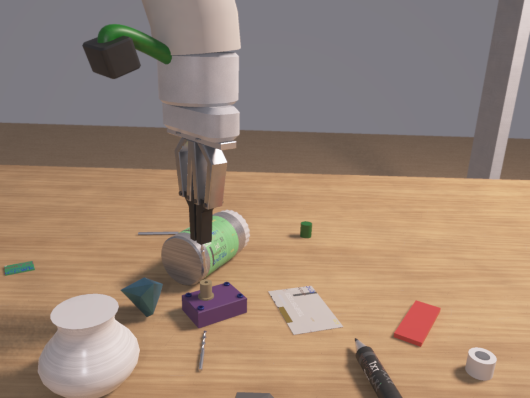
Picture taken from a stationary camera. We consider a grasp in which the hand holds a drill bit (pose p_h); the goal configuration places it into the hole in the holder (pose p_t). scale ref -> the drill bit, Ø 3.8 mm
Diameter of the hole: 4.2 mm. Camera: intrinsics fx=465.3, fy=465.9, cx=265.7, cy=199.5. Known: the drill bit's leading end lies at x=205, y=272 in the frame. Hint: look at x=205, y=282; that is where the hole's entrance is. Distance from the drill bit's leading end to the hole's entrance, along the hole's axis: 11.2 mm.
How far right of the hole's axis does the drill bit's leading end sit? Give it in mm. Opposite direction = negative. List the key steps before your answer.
Lower end at x=205, y=272, hole at x=205, y=282
Gap along the axis ≈ 11.2 mm
Pushed straight in, it lands at x=206, y=282
Its miss has a component of 0.1 px right
Scale that way ≈ 0.97 px/mm
Offset = 0.1 / 0.97 = 0.1 mm
Final answer: 0.1

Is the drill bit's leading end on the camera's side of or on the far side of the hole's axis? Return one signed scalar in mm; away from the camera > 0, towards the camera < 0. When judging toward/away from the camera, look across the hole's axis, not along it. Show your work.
Lower end at x=205, y=272, hole at x=205, y=282
Gap along the axis ≈ 11.2 mm
Pushed straight in, it lands at x=206, y=282
Its miss has a component of 0.0 px away from the camera
Scale that way ≈ 0.48 px/mm
Offset = 0.0 / 0.48 = 0.0 mm
Final answer: 0.0

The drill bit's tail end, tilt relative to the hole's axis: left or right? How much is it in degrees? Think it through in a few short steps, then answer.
Lower end at x=205, y=272
30 mm back along its center line: x=202, y=246
If it were straight, that would be at x=205, y=245
The difference has a component of 3.6 px left
At about 1.0 px/mm, that's 3.6 / 1.0 = 3.6 mm
Its tail end leans asin(3.6 / 30) = 7° that way, so its lower end points right
Final answer: 7 degrees left

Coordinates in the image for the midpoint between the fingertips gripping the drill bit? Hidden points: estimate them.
x=201, y=240

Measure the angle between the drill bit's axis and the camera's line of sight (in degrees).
61

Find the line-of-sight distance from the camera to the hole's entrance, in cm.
49.4 cm

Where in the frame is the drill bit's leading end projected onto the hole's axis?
x=205, y=272
